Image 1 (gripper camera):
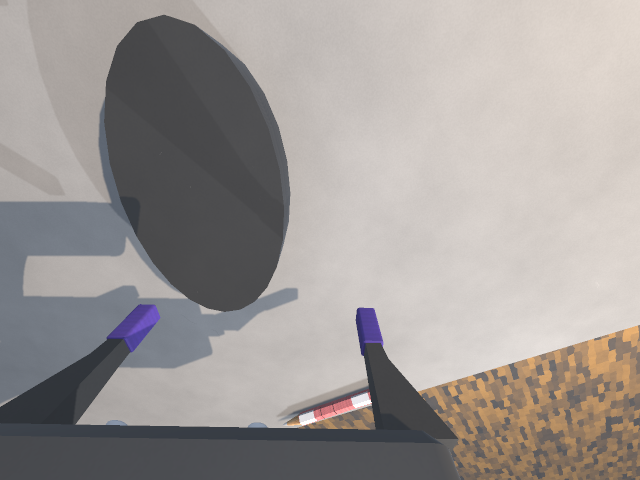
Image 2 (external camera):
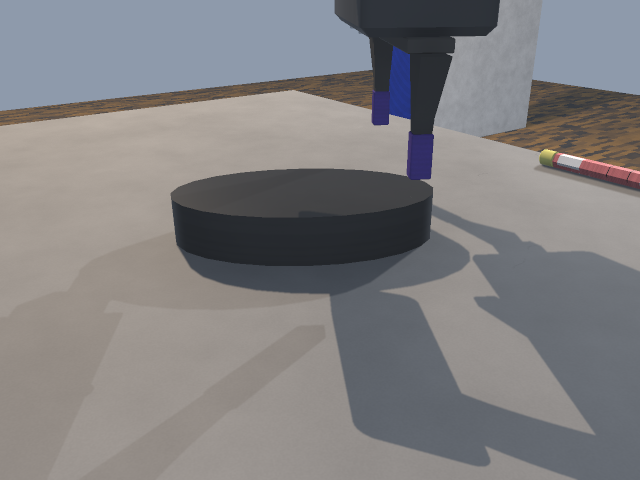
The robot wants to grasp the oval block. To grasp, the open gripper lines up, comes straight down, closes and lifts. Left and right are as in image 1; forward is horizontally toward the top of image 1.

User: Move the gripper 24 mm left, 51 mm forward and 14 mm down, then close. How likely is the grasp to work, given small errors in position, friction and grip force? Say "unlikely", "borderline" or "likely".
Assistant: borderline
